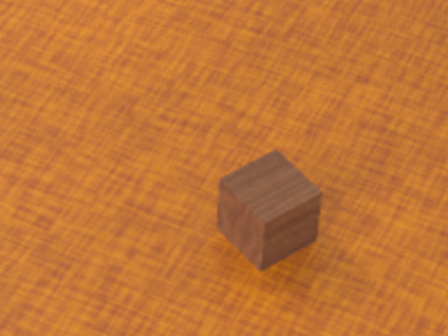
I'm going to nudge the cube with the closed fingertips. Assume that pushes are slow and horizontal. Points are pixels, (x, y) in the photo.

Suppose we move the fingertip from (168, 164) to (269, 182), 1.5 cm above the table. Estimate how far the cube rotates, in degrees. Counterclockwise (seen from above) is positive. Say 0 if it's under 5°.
-32

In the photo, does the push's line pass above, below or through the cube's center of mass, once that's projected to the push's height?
Above it

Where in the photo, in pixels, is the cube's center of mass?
(268, 210)

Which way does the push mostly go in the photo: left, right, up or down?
right
